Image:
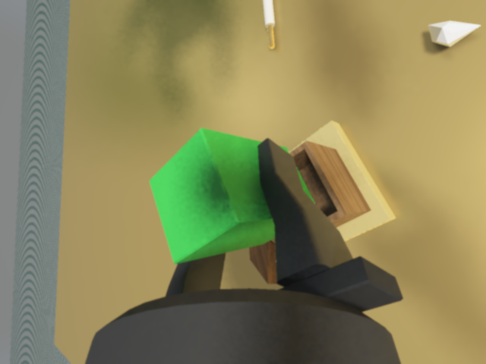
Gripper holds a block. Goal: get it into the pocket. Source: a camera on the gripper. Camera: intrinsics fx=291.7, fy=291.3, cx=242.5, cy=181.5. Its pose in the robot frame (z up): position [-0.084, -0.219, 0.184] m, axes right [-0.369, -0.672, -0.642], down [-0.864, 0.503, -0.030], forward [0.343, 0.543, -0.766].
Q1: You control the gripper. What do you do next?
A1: It's lined up and straight, so slide it straight in.
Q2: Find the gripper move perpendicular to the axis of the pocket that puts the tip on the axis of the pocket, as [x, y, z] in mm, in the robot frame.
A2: [0.4, -0.1, 0.0]
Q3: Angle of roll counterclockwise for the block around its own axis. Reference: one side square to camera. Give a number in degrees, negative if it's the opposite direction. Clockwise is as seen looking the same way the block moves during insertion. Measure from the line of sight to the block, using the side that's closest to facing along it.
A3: 28
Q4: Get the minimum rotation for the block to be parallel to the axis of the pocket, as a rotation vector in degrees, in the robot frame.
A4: [0, 0, 0]
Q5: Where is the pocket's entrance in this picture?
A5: x=292, y=195
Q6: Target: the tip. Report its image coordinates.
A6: x=275, y=196
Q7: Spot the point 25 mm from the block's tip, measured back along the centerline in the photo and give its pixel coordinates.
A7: x=241, y=197
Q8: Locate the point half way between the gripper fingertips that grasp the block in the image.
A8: x=242, y=177
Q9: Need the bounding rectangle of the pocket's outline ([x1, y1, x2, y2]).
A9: [256, 148, 337, 240]
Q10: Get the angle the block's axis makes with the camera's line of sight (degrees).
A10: 34
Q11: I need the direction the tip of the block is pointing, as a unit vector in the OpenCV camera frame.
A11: [0.64, 0.03, 0.77]
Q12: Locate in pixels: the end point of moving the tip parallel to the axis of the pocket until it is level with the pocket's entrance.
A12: x=292, y=196
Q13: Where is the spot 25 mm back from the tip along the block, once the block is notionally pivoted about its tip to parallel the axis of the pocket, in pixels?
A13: x=241, y=197
